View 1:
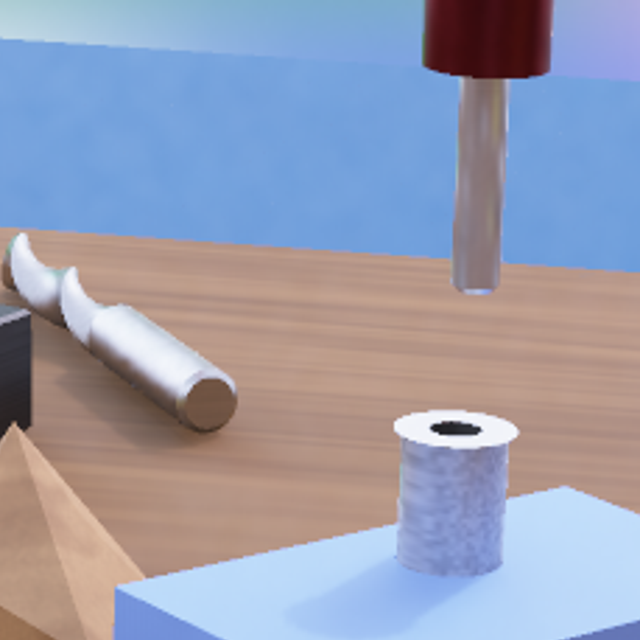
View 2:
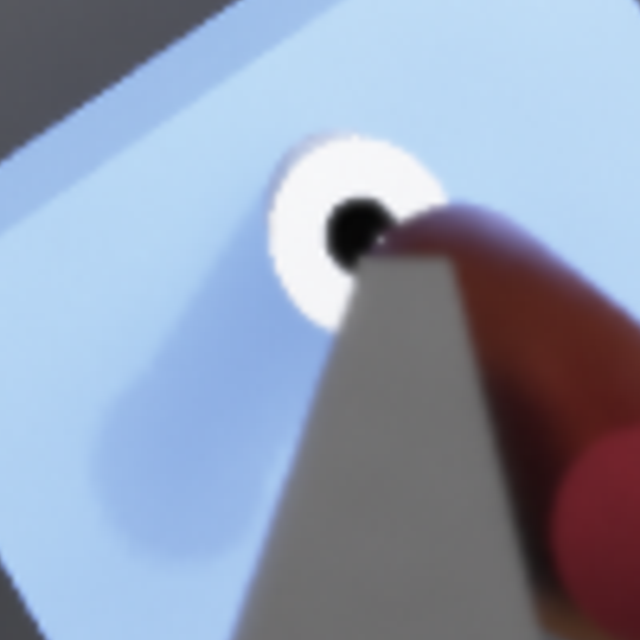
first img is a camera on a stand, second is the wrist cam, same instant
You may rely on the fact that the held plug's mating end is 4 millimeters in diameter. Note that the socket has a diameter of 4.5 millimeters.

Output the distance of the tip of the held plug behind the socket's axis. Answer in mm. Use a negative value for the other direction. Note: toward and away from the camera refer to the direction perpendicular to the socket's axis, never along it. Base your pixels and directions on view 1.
1
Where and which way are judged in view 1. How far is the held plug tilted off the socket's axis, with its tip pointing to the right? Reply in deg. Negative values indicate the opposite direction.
0
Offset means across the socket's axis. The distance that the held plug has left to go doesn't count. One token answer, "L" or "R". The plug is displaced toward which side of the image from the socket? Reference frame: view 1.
R
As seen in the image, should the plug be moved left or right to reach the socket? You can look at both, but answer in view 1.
Left
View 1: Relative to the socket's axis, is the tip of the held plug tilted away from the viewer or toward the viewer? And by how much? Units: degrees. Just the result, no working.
0°
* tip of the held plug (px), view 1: (474, 290)
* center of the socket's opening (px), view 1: (455, 429)
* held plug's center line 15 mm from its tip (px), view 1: (484, 104)
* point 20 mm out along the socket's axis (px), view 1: (467, 187)
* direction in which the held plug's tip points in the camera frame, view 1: [-0.05, 0.92, 0.40]
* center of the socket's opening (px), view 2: (362, 236)
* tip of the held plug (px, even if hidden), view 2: (408, 261)
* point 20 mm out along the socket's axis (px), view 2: (411, 295)
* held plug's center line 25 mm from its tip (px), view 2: (486, 349)
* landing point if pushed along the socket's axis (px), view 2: (380, 230)
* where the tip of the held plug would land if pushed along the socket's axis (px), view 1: (467, 428)
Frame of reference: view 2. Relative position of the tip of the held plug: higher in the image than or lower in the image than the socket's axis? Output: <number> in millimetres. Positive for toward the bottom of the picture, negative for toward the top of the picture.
0
